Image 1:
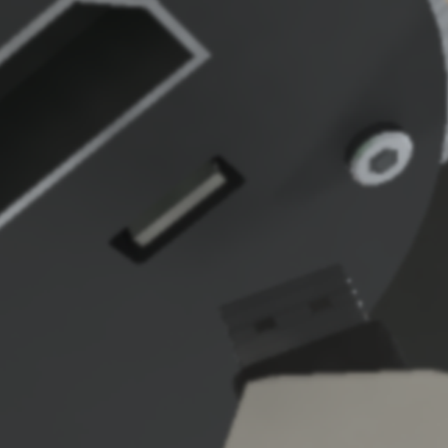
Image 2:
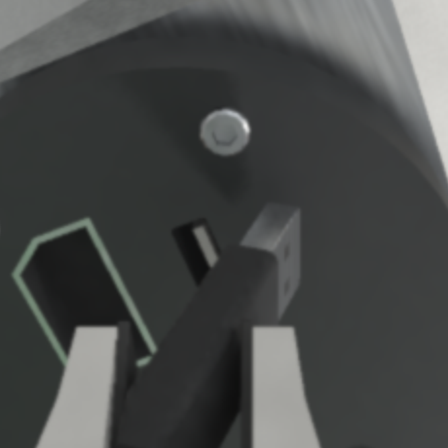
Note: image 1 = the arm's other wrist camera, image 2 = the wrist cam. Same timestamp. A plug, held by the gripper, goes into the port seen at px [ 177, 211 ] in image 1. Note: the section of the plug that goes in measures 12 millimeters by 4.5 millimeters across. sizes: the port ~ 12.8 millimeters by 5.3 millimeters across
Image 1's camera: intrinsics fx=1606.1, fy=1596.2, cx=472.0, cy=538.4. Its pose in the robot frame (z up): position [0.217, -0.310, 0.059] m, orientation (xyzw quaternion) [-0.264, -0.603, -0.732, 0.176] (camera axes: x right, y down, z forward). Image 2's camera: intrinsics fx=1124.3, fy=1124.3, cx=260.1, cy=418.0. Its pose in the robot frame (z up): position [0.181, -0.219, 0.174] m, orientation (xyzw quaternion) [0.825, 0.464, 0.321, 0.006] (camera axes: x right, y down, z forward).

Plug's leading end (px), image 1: (285, 302)
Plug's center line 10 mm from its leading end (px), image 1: (310, 359)
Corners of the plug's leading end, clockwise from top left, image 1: (217, 305), (339, 260), (351, 299), (232, 343)
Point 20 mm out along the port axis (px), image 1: (271, 376)
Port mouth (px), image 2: (205, 262)
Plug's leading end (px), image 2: (283, 243)
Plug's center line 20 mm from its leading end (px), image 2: (230, 331)
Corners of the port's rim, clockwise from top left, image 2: (169, 229), (205, 216), (240, 294), (205, 306)
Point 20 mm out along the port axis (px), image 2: (201, 335)
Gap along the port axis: 6.0 mm
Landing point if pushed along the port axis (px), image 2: (282, 223)
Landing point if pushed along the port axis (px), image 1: (258, 257)
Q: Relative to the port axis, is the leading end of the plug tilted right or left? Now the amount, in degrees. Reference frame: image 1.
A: 4.1° right
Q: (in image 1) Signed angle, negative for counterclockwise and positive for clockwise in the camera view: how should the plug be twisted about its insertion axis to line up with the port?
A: -21.2°
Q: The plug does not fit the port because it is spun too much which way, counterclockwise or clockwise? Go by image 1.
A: clockwise
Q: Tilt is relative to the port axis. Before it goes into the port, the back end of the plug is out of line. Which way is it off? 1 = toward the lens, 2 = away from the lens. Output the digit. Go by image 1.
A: 1
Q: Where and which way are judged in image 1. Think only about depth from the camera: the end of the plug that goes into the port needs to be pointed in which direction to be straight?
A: Toward the camera
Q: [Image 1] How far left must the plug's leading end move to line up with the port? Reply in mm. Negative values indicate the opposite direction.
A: 4.3
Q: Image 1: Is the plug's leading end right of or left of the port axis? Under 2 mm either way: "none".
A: Right
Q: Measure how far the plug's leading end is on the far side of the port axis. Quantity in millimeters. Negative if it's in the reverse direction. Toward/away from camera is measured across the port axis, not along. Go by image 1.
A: 11.3
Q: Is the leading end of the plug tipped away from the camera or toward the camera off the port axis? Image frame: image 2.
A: Toward
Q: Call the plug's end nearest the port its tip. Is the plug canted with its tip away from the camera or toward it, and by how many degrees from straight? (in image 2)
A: Tip toward the camera, 7.2°
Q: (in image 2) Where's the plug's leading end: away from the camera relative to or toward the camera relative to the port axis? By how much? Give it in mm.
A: 5.8 mm toward
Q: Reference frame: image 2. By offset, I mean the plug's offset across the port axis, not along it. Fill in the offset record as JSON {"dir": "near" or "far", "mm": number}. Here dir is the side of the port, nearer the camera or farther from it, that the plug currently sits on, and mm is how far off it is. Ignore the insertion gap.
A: {"dir": "near", "mm": 5.8}
